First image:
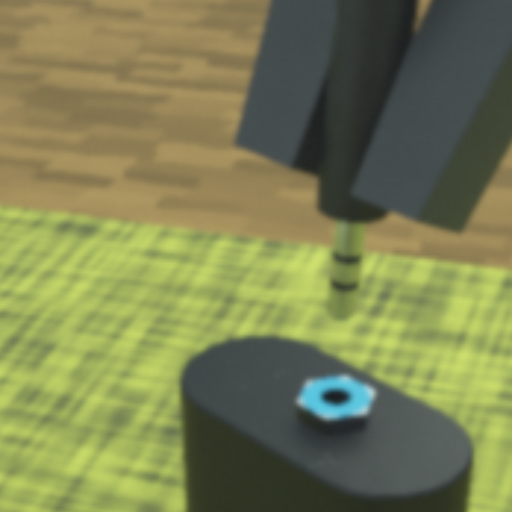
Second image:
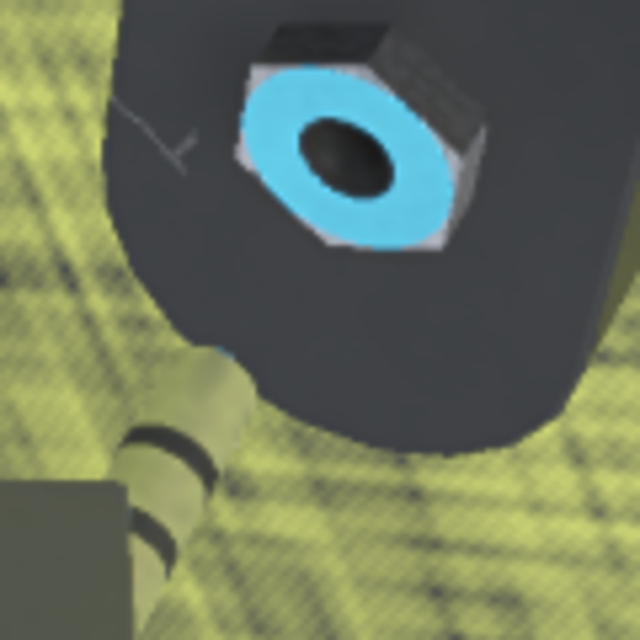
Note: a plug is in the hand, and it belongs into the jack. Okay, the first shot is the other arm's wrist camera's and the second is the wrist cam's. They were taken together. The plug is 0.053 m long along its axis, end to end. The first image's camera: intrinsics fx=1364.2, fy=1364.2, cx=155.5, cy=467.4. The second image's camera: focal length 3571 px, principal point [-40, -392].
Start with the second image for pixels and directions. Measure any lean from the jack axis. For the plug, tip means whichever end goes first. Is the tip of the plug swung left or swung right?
It's swung left.
